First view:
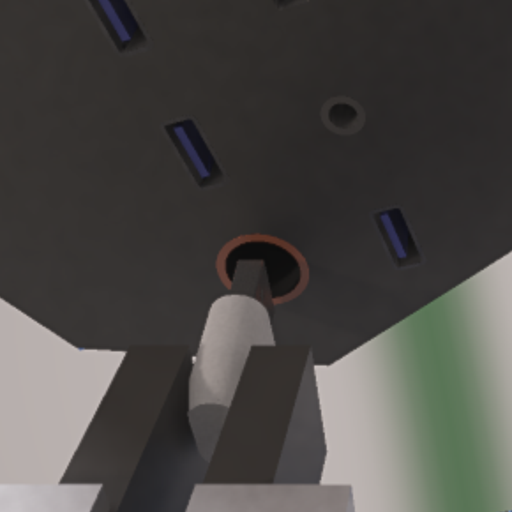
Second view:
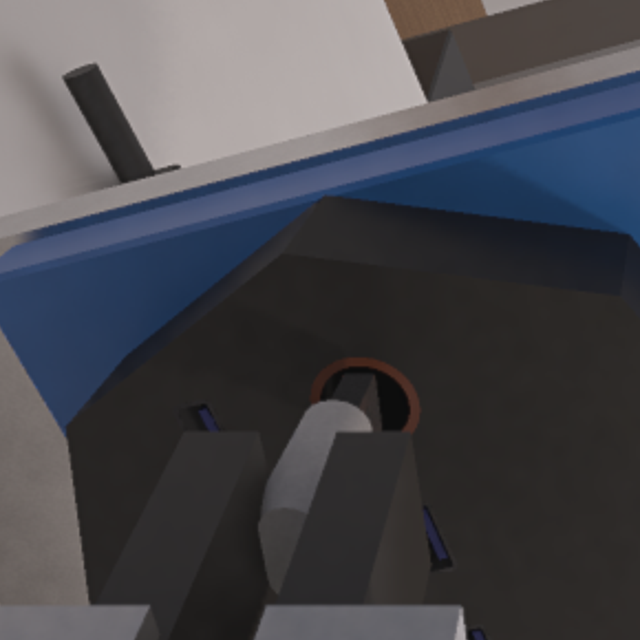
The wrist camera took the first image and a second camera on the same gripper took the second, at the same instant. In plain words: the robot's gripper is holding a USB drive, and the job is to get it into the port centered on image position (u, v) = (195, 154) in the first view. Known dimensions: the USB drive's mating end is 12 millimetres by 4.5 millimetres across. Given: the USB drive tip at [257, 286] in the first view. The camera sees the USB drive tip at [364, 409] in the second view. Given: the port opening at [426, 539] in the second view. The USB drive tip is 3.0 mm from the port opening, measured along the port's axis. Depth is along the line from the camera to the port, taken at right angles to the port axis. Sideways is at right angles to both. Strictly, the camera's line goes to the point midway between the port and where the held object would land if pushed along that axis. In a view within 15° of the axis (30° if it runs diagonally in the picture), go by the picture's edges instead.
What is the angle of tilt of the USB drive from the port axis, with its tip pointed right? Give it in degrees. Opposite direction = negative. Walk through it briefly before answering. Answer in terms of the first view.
Tip at [257, 286]
30 mm back along its center line: [224, 413]
If it were straight, that would be at [223, 413]
The difference has a component of 1.2 px right
At about 6.74 px/mm, that's 1.2 / 6.74 = 0.2 mm
Its tail end leans asin(0.2 / 30) = 0° that way
=> 0

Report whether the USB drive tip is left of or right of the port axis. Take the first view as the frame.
Right

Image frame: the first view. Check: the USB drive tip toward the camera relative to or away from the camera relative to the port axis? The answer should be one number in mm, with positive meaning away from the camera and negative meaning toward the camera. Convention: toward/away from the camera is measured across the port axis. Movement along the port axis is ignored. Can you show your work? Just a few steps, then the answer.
The first view: tip at [257, 286], port at [195, 154]
The second view: tip at [364, 409], port at [426, 539]
Let g be the gap along the axis, d the offset away from the first view's camera, and s the offset to the right in the first view
s ≈ 15.8 mm
In the first view it looks 17.5 mm out along the axis: 0.59 g + 0.8 d - 0.06 s = 17.5
In the second view it looks -15.2 mm out along the axis: 0.63 g - 0.78 d - 0.06 s = -15.2
Solving: g = 3.1 mm, d = 20.8 mm
=> 20.8

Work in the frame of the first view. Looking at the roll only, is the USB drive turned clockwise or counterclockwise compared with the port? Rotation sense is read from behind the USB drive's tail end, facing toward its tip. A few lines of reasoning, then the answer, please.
Across its tip, its midline runs from [244, 286] to [269, 285]
Matched to the port, that would run from [245, 288] to [268, 283]
So it's rolled about 15° clockwise
=> Clockwise
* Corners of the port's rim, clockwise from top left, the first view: [163, 125], [191, 118], [227, 181], [200, 188]
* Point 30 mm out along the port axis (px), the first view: [149, 273]
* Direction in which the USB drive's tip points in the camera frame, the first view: [-0.03, -0.66, 0.75]
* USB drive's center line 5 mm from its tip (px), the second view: [355, 427]
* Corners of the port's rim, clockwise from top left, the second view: [397, 510], [426, 504], [454, 566], [425, 572]
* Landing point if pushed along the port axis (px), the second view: [369, 398]
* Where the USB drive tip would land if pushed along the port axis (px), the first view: [259, 275]

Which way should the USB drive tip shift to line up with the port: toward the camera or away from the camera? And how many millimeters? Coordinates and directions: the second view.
Away, 21.1 mm
